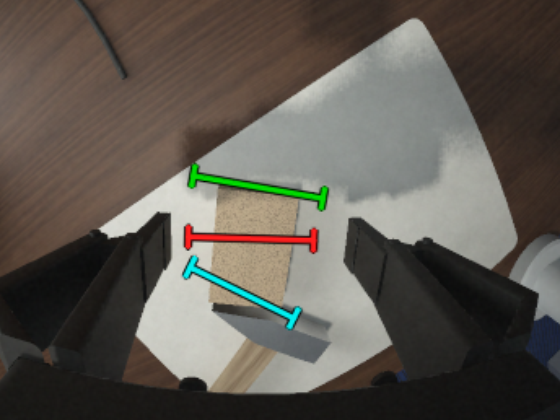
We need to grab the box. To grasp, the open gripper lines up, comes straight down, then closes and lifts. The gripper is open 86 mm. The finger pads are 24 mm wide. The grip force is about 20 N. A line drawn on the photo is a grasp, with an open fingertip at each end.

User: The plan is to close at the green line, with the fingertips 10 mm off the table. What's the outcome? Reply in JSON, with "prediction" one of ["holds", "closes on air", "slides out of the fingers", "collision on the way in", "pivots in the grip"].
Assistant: {"prediction": "holds"}
